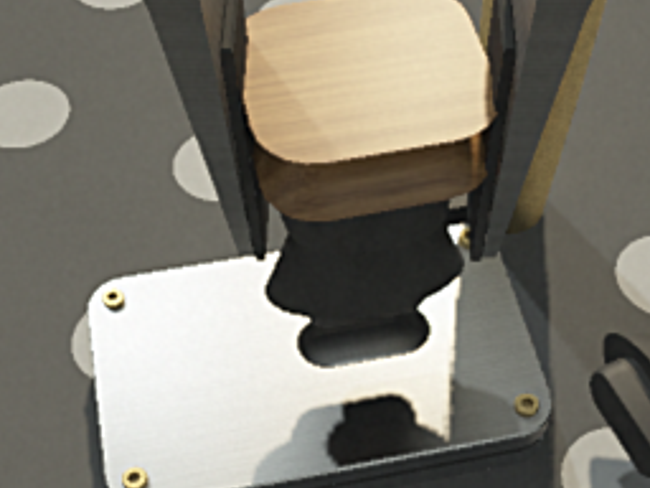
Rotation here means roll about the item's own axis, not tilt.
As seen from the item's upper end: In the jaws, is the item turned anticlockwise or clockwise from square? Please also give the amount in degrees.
13° anticlockwise
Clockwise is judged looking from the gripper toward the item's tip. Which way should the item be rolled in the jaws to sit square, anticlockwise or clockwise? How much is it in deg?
13° clockwise
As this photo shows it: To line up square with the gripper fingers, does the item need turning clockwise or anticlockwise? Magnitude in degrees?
13° clockwise
